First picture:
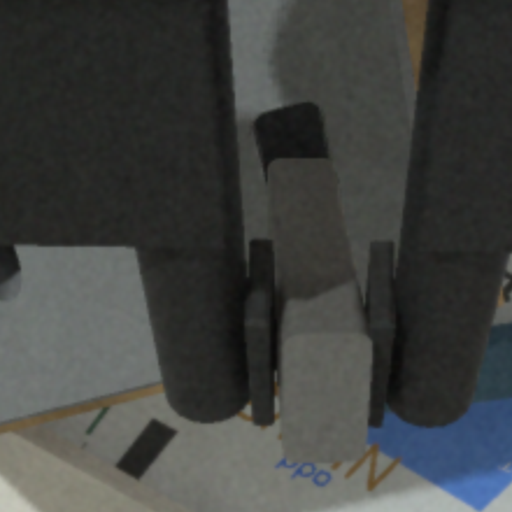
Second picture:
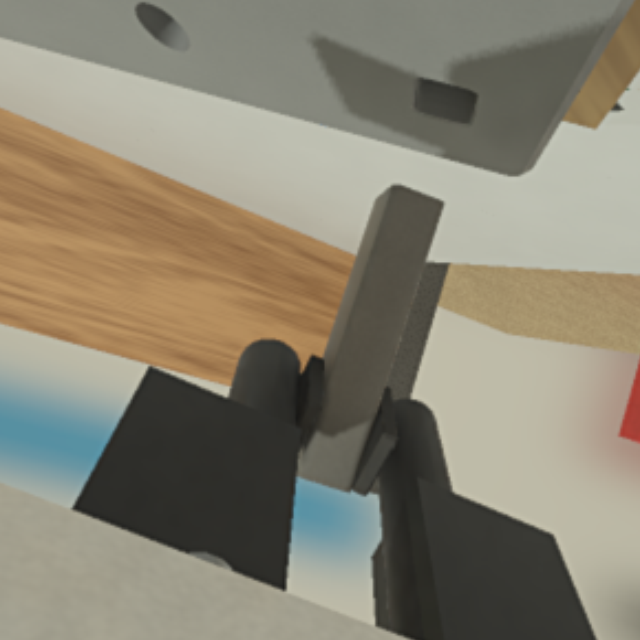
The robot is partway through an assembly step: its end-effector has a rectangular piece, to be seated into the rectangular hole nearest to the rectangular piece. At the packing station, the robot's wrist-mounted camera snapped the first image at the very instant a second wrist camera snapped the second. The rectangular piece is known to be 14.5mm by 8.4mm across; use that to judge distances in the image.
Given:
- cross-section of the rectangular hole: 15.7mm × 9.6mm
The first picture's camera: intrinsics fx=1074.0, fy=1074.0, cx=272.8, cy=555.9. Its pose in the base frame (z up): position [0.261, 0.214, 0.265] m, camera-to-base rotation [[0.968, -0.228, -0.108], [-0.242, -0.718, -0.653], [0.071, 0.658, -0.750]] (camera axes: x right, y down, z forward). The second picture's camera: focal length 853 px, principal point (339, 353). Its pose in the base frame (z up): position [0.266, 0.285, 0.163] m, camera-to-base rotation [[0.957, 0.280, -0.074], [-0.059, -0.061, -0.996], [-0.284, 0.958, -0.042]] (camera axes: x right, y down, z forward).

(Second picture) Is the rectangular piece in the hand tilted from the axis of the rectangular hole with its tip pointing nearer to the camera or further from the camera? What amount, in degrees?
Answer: 1° further
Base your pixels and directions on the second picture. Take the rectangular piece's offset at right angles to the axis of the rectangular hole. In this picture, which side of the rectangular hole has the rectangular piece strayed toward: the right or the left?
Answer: It has strayed toward the left.
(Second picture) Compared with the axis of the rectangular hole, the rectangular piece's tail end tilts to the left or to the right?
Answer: left
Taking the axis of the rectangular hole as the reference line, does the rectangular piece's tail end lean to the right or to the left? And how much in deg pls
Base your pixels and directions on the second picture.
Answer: 2° left
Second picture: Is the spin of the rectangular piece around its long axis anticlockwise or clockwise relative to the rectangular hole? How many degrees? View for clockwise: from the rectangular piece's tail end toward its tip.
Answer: 14° clockwise
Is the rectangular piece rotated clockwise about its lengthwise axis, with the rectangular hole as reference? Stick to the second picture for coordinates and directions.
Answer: yes
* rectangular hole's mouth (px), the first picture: (296, 164)
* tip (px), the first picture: (300, 215)
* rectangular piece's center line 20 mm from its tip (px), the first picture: (310, 285)
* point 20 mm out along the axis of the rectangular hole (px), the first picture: (310, 225)
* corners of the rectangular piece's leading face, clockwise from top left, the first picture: (267, 158), (335, 157), (331, 267), (268, 268)
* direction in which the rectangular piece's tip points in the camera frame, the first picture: [-0.04, -0.65, 0.76]
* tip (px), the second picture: (408, 201)
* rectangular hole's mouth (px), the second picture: (444, 103)
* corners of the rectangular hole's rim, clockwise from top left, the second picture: (415, 76), (479, 93), (469, 128), (413, 112)
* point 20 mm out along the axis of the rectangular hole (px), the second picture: (407, 226)
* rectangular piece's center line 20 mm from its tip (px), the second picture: (368, 324)
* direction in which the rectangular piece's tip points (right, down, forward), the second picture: [0.31, -0.95, 0.07]
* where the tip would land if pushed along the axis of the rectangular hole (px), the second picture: (437, 101)
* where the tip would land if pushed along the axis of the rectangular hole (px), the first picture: (290, 166)
